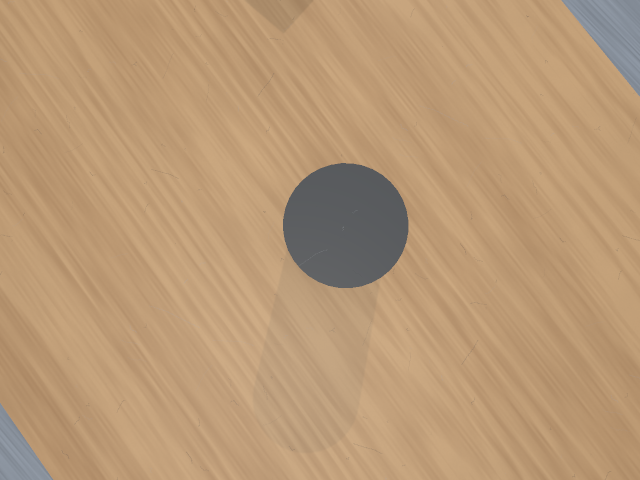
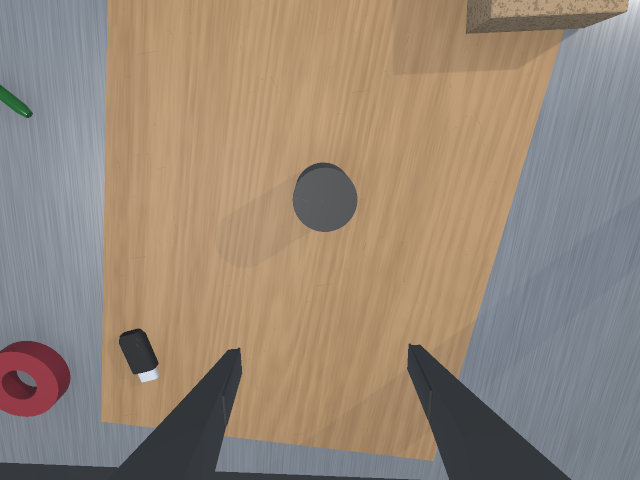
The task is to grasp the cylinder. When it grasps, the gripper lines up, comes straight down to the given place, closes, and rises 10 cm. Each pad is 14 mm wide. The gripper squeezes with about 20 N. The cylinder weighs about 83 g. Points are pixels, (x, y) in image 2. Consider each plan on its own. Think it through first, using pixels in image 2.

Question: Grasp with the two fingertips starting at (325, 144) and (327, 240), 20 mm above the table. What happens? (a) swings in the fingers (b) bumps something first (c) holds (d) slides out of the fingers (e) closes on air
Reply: Way in: clear.
The fingers overlap it by 29 mm from their tips.
Width at the pads: 48 mm
Once gripped, the pads press on it head-on.
Weight: about 83 g
Center of mass: (324, 195), 2 mm horizontally from the middle of where it's gripped
The pads can hold that.
Answer: c

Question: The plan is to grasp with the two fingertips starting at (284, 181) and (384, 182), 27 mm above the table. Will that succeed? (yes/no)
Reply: Way in: clear.
The fingers overlap it by 22 mm from their tips.
Width at the pads: 47 mm
Once gripped, the pads press on it about 10° from head-on.
Weight: about 83 g
Center of mass: (324, 195), 11 mm horizontally from the middle of where it's gripped
The pads can hold that.
Answer: yes

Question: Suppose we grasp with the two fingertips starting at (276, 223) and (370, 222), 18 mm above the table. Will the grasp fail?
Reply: Way in: clear.
The fingers overlap it by 31 mm from their tips.
They meet a corner or a slope.
That's too steep for friction to hold.
Answer: Yes.

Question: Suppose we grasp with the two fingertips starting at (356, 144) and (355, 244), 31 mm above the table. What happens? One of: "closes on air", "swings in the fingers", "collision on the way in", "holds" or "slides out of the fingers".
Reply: Way in: clear.
The fingers overlap it by 18 mm from their tips.
They meet a corner or a slope.
That's too steep for friction to hold.
Answer: slides out of the fingers

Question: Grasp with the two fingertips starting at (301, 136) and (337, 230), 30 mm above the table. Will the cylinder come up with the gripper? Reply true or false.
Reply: Way in: clear.
The fingers overlap it by 19 mm from their tips.
Width at the pads: 48 mm
Once gripped, the pads press on it head-on.
Weight: about 83 g
Center of mass: (324, 195), 0 mm horizontally from the middle of where it's gripped
The pads can hold that.
Answer: true

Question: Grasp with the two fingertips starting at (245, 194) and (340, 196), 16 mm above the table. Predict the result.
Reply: Way in: a finger hits the cylinder at (344, 194).
Answer: A finger hits the cylinder on the way in.

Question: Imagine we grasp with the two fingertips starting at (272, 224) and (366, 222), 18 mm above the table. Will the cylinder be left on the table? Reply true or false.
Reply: Way in: clear.
The fingers overlap it by 31 mm from their tips.
They meet a corner or a slope.
That's too steep for friction to hold.
Answer: true

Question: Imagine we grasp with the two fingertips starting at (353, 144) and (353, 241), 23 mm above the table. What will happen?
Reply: Way in: clear.
The fingers overlap it by 26 mm from their tips.
They meet a corner or a slope.
That's too steep for friction to hold.
Answer: It slips out as the fingers close.
